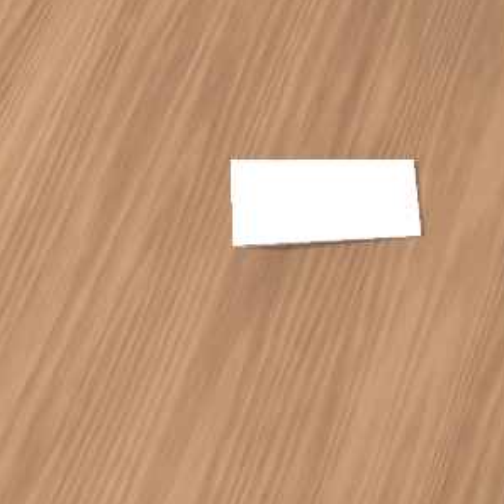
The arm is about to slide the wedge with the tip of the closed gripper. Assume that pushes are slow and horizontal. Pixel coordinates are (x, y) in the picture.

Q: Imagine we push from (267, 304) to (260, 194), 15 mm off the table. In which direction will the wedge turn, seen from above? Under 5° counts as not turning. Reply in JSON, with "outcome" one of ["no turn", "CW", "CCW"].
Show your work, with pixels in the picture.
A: In the picture, it goes mostly up.
The center of mass is at (304, 202).
The push's line passes left of the center of mass.
Pushing up, left of the center of mass, turns it clockwise.
Answer: {"outcome": "CW"}
